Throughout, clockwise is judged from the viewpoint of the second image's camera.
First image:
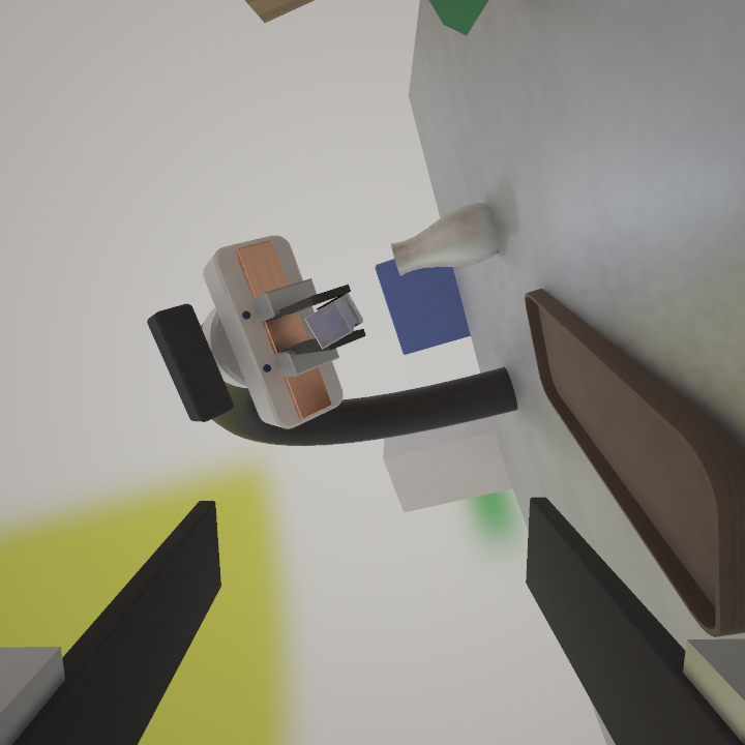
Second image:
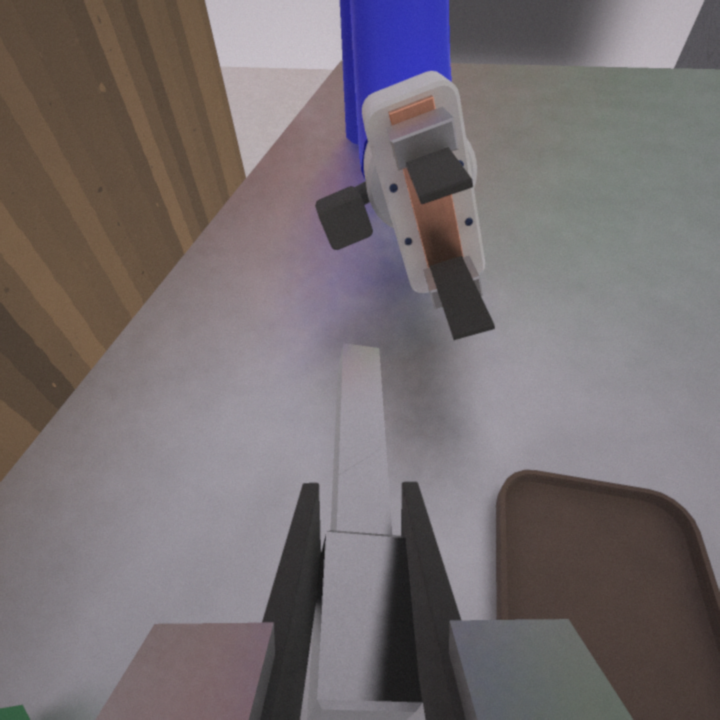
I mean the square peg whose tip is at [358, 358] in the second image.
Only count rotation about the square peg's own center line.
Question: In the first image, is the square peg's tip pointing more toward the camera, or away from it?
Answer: toward
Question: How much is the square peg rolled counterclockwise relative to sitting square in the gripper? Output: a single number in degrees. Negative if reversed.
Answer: -11
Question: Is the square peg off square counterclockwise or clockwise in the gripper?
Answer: clockwise
